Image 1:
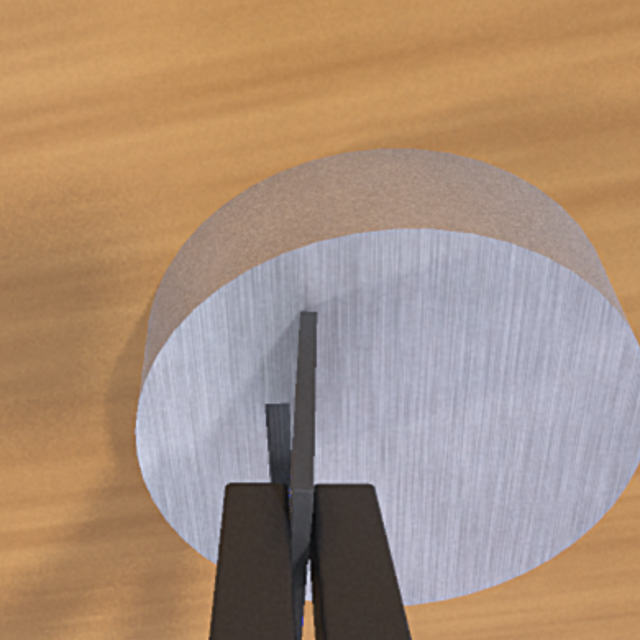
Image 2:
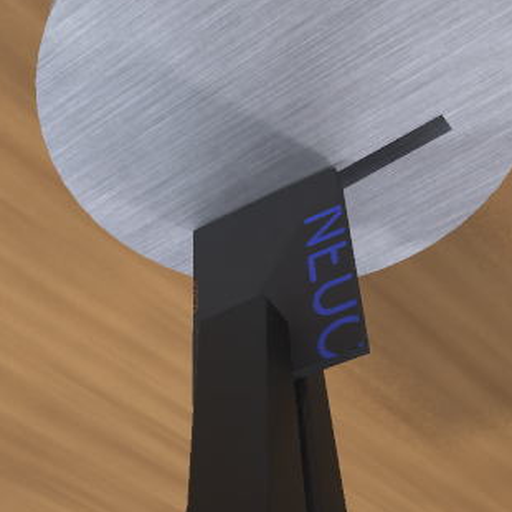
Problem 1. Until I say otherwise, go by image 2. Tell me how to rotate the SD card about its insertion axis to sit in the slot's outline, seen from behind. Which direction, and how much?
Counterclockwise, 5 degrees
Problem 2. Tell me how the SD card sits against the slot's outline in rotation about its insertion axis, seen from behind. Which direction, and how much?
Clockwise, 5 degrees
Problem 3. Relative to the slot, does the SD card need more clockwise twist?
No.
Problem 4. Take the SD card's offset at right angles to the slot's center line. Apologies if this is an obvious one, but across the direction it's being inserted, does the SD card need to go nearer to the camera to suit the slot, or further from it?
nearer
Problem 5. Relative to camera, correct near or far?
Near
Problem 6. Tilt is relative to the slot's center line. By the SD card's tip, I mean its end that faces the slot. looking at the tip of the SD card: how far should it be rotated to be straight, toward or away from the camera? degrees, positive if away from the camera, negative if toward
+4°
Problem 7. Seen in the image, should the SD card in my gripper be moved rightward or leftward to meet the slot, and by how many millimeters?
Rightward, 15.7 mm
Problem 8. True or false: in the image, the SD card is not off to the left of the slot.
False
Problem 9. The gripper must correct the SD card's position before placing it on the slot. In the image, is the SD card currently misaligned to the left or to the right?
To the left
